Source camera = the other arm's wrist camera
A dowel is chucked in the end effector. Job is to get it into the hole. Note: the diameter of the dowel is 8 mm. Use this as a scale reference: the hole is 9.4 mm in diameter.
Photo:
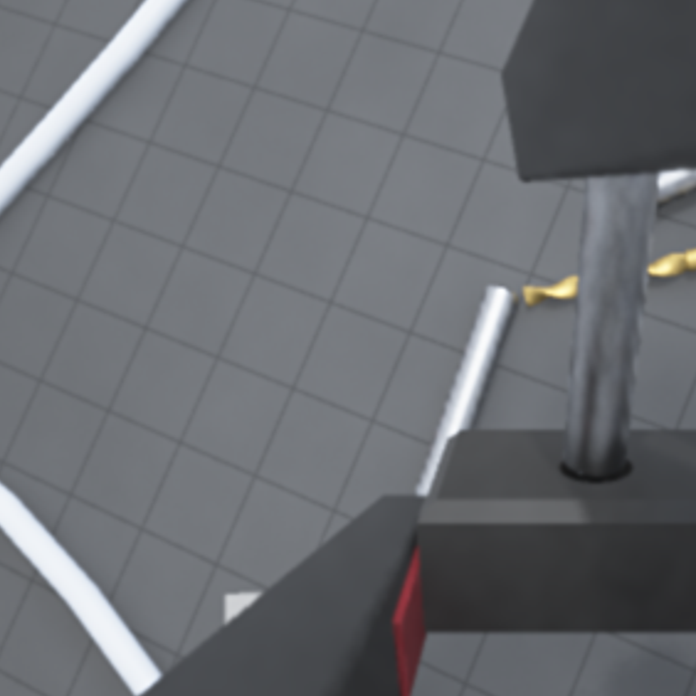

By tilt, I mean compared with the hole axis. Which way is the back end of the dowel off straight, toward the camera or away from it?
Toward the camera, by 8°.
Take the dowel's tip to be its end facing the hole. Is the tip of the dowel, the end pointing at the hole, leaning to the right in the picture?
No
